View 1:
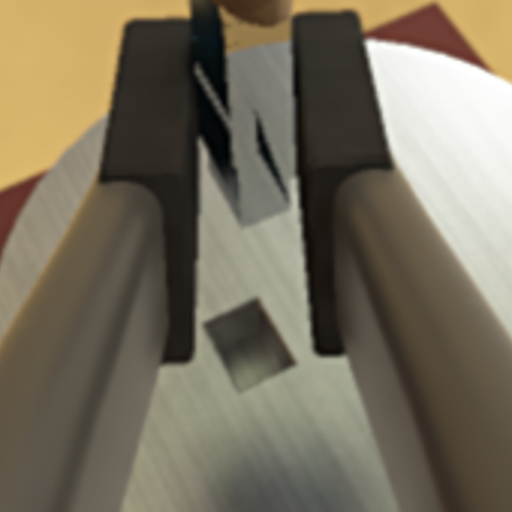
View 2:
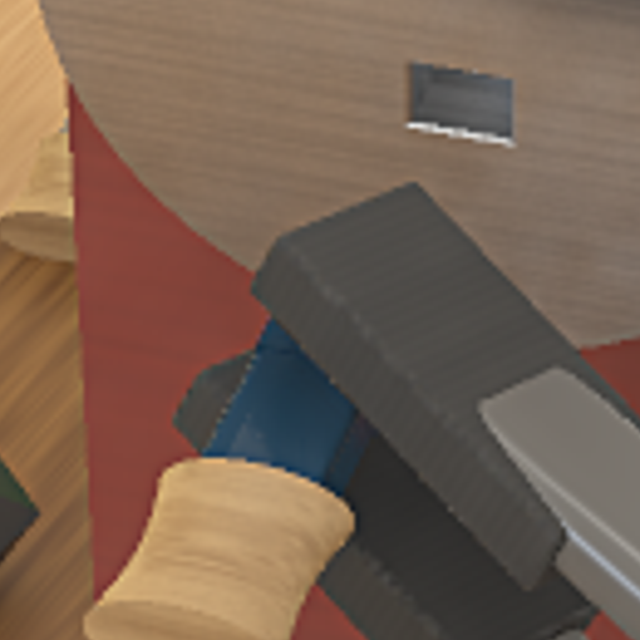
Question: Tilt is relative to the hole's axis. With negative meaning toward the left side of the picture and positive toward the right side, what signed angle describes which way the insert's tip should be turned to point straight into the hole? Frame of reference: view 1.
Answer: +2°
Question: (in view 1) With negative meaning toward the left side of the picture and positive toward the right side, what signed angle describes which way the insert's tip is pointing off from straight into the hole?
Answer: -2°
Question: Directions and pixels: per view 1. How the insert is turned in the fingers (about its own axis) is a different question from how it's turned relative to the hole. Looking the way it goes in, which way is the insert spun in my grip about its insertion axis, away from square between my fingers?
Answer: Counterclockwise
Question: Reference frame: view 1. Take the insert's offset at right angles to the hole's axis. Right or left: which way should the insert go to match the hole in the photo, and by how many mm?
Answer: Left, 2 mm
